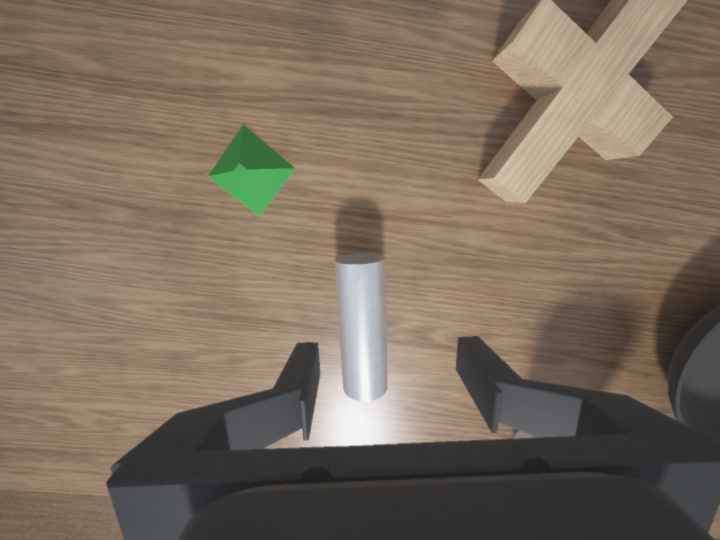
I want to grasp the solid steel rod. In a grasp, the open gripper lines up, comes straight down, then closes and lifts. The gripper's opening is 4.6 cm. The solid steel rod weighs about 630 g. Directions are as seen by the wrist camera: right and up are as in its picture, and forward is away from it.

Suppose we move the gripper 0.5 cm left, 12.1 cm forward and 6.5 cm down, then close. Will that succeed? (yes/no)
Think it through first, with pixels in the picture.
Open fingertips: [335, 397] and [396, 395]
Their height above the table: 1.5 cm
Way in: clear.
Between the pads: nothing. They close 0.3 cm to the side of it.
Answer: no
